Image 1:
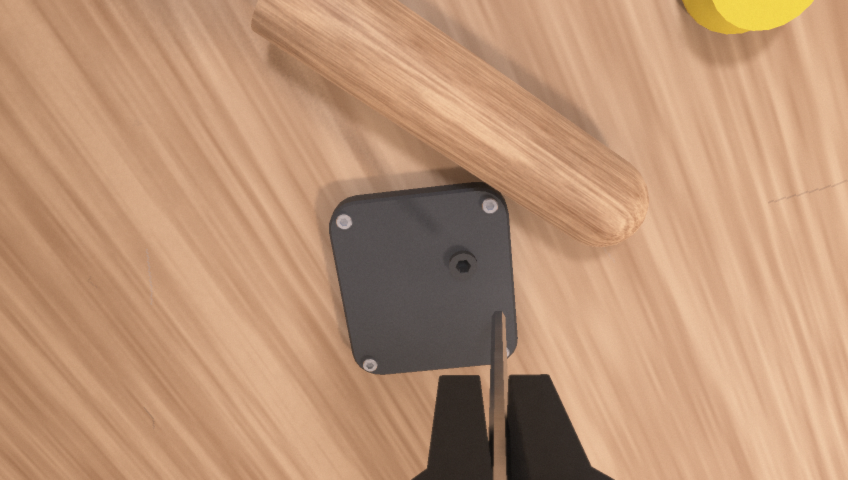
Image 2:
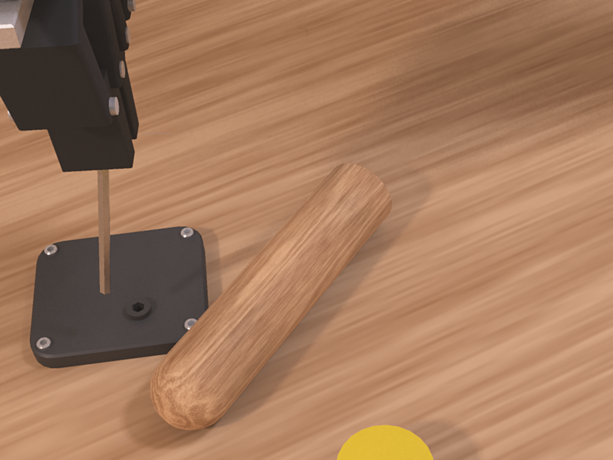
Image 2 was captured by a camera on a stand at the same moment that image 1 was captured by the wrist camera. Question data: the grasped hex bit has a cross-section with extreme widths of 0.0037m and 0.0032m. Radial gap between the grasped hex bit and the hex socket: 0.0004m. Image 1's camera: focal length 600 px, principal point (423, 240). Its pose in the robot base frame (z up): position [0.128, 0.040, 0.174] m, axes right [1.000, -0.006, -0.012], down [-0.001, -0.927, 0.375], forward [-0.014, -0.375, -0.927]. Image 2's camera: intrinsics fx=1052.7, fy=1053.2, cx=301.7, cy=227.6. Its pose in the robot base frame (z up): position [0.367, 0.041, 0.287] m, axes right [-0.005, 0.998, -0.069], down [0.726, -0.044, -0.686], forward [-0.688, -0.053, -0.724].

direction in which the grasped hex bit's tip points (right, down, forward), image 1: [0.12, -0.20, 0.97]
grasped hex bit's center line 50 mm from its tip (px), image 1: (499, 400)
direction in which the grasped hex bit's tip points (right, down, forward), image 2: [-0.11, 0.76, 0.65]
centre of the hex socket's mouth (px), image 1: (463, 266)
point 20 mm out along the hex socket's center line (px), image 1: (466, 297)
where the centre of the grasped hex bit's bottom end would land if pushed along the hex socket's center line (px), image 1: (491, 285)
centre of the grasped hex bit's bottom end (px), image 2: (105, 291)
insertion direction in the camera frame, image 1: [0.01, -0.37, 0.93]
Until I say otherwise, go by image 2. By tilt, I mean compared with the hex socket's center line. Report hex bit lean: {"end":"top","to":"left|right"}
{"end":"top","to":"right"}
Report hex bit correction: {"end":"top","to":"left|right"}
{"end":"top","to":"left"}
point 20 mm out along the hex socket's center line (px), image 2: (127, 268)
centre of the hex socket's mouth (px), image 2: (138, 306)
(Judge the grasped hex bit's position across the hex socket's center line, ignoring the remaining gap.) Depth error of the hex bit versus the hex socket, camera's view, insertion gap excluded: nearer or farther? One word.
nearer
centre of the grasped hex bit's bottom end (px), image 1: (498, 316)
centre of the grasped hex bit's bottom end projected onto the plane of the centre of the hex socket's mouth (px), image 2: (117, 327)
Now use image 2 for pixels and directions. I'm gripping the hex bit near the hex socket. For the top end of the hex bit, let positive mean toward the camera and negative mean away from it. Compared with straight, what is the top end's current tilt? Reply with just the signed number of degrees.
-2
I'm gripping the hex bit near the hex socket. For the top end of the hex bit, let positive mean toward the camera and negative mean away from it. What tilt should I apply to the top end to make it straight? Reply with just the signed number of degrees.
2
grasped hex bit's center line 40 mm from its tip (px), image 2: (103, 195)
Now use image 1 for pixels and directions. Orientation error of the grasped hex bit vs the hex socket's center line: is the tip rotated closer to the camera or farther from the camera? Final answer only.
farther
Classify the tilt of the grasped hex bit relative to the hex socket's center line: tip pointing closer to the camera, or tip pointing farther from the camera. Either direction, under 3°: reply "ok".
farther
